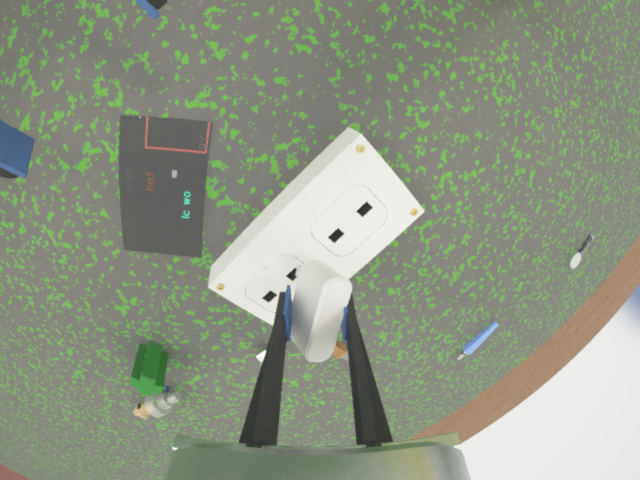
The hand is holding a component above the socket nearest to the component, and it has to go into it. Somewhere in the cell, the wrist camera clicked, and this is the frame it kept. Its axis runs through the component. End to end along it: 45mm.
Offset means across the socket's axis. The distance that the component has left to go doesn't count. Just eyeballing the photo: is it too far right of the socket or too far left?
It's too far right.
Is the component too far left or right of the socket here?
right
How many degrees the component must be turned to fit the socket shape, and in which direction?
27° clockwise
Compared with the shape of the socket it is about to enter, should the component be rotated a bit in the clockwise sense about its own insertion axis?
Yes
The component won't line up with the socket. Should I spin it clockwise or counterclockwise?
Spin it 27° clockwise.
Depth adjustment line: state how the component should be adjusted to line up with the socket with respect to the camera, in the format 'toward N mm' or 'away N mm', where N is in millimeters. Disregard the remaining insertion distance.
away 2.1 mm
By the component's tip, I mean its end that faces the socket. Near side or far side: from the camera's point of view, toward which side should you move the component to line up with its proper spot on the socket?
Far side
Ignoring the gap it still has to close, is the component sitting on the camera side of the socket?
Yes
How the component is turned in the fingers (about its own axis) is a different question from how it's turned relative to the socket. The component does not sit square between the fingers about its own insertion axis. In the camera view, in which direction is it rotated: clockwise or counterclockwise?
Clockwise
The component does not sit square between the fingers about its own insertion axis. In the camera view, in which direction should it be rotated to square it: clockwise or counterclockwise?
Counterclockwise
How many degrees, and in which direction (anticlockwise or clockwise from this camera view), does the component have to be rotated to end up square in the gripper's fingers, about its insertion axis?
17°, anticlockwise
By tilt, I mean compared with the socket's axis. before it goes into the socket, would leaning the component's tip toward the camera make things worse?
no
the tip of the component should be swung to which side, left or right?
right
